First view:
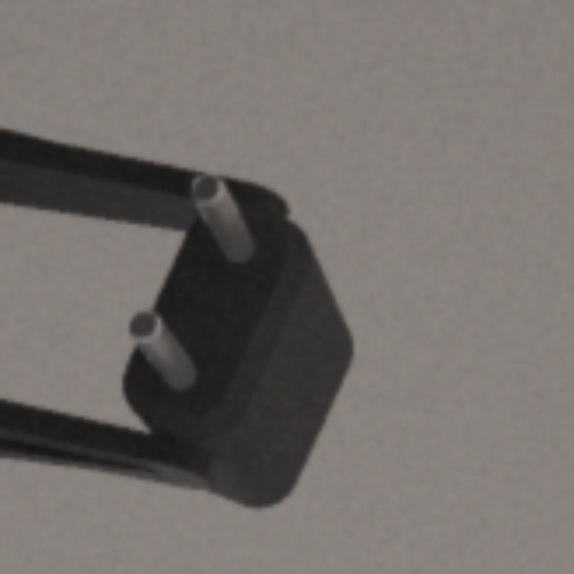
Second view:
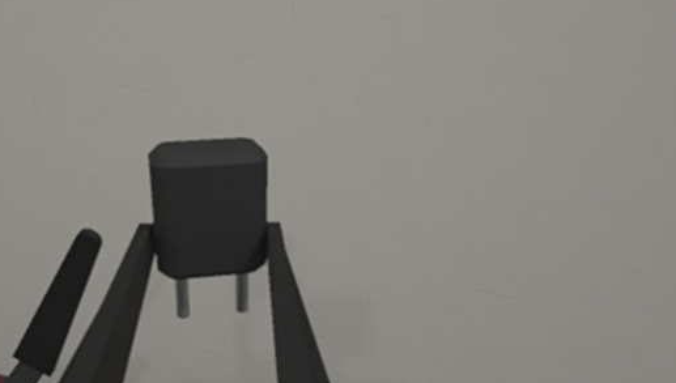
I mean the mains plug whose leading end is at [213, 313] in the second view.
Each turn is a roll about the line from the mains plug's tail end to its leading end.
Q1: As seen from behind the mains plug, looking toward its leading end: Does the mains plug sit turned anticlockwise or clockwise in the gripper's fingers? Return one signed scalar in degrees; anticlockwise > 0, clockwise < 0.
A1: 9
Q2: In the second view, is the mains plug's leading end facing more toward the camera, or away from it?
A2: Away
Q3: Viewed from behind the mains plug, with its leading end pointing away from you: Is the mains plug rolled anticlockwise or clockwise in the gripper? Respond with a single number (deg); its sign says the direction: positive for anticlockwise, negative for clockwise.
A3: 9
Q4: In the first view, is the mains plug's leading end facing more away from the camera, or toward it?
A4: Toward
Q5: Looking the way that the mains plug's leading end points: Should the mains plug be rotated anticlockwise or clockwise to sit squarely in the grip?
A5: Clockwise
